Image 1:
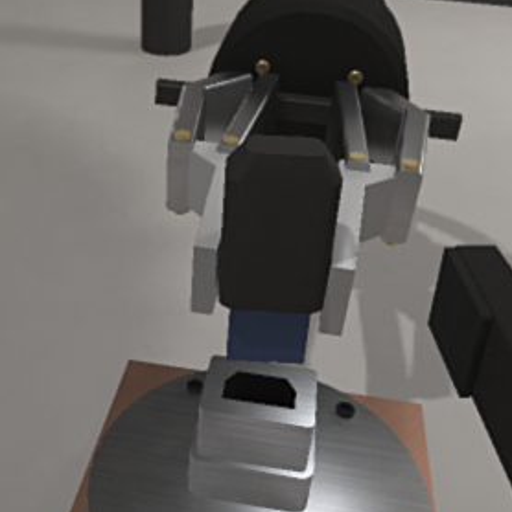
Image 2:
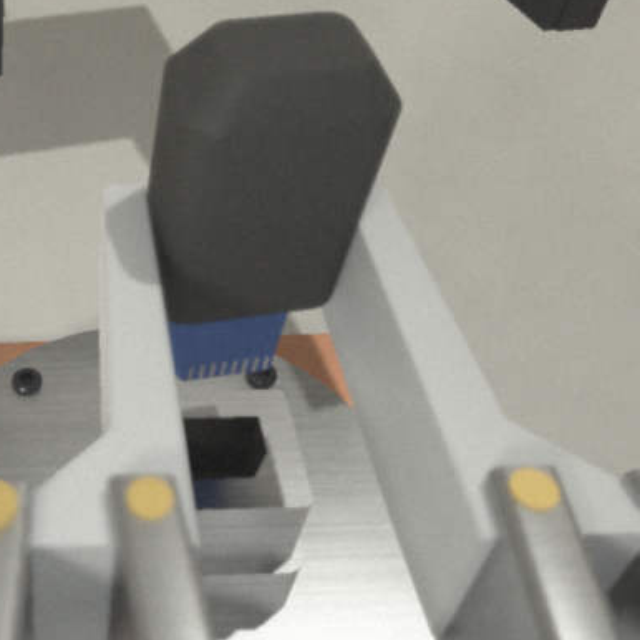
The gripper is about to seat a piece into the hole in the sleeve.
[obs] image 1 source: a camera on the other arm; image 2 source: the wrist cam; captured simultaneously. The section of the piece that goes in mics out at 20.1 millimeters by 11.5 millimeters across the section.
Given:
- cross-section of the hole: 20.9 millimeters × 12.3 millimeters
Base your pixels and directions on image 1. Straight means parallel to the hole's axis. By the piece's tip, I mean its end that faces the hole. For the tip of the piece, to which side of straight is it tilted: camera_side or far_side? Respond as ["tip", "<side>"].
["tip", "camera_side"]
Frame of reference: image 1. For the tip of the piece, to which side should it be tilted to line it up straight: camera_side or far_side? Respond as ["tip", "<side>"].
["tip", "far_side"]
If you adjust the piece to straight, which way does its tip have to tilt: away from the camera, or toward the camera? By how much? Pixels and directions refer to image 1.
Away from the camera, 3 degrees
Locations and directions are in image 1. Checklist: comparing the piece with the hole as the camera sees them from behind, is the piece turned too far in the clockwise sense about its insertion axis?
No
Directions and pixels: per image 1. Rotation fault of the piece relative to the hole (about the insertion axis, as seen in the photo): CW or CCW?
CCW
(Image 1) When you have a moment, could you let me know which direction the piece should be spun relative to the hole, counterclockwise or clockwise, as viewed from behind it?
Clockwise
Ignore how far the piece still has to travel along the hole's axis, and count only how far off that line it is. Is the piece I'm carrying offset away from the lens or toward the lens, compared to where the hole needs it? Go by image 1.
It's offset toward the lens.
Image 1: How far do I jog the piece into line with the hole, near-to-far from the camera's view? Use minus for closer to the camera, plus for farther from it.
+5.6 mm
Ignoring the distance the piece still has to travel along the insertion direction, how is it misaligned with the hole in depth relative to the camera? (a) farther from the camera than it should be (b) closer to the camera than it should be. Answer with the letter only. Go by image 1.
b
